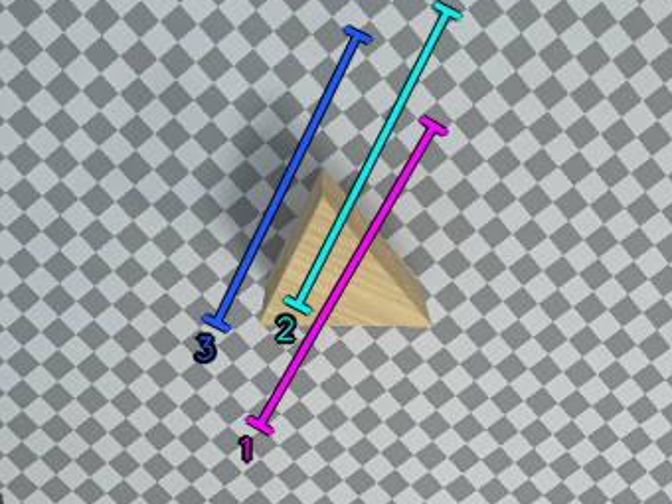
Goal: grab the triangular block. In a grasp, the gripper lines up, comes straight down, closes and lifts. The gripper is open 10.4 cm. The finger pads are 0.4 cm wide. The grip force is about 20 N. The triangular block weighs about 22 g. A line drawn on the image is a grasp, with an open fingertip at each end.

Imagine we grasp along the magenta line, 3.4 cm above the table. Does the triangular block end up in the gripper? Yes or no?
Yes
